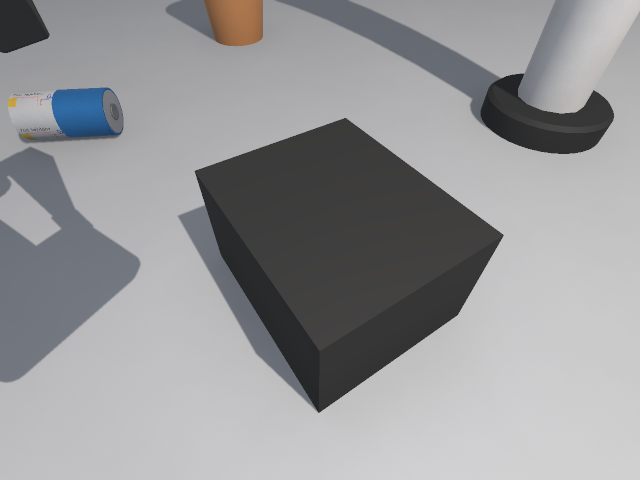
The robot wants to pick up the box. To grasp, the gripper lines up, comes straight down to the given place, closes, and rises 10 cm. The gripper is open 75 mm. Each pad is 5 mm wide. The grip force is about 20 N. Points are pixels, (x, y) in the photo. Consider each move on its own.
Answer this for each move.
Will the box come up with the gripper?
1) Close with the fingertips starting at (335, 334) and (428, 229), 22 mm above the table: No.
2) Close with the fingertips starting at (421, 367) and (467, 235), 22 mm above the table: No.
